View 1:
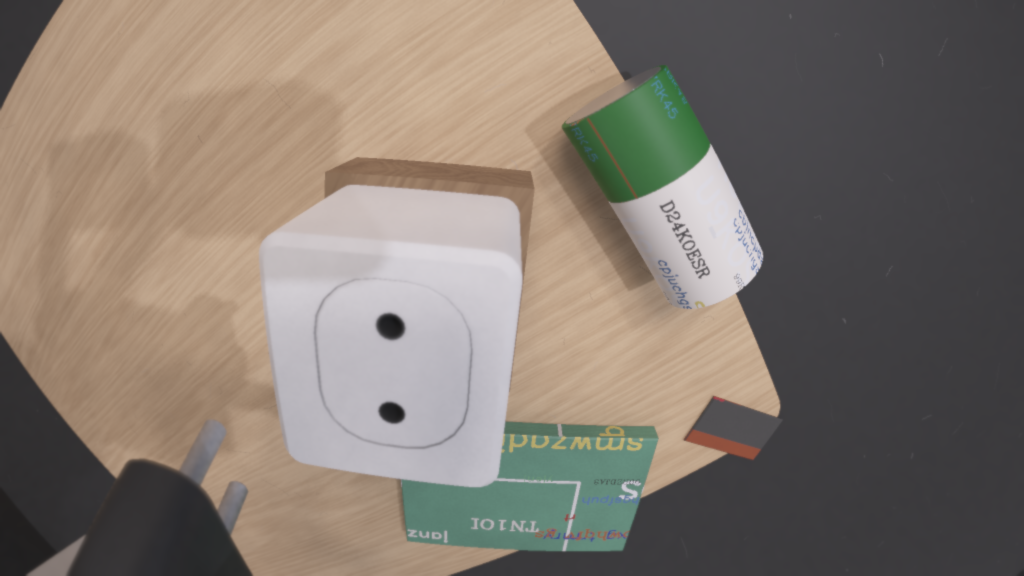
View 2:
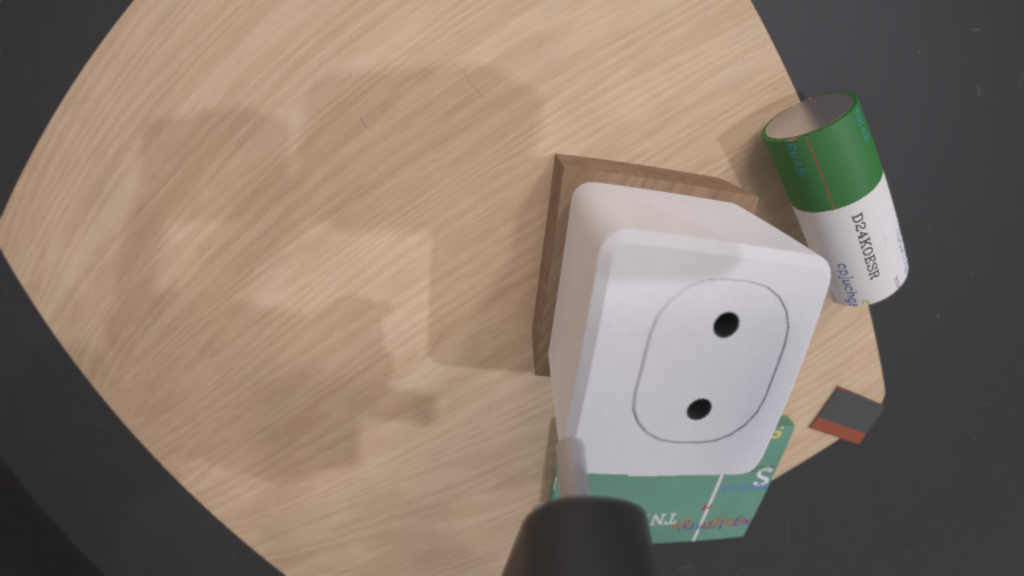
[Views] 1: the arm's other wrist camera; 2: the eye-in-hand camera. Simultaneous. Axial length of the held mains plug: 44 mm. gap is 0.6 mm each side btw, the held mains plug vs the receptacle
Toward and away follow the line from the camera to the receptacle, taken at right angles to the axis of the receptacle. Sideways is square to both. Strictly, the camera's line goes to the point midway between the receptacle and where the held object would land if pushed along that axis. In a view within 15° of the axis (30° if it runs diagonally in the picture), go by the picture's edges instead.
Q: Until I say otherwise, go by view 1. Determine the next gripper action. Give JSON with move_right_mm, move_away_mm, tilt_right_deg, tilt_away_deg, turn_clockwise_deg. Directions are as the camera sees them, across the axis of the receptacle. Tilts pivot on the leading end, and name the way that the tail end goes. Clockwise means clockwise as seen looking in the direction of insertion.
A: {"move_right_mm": 18.7, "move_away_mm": -27.3, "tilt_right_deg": -6, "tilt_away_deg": -9, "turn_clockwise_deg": -4}
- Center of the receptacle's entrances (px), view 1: (390, 372)
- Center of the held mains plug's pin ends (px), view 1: (228, 458)
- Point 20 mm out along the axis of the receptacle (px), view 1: (363, 440)
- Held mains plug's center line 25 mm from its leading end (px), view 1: (179, 570)
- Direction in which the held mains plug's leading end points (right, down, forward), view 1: [0.01, -0.54, 0.84]
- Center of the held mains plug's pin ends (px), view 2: (555, 477)
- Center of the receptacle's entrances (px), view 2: (712, 369)
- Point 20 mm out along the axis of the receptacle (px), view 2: (752, 433)
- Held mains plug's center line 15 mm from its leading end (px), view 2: (559, 555)
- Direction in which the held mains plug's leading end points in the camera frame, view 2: [0.01, -0.54, 0.84]
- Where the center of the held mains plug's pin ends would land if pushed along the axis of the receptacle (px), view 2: (550, 423)
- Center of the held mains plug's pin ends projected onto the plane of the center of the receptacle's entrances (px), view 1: (259, 412)
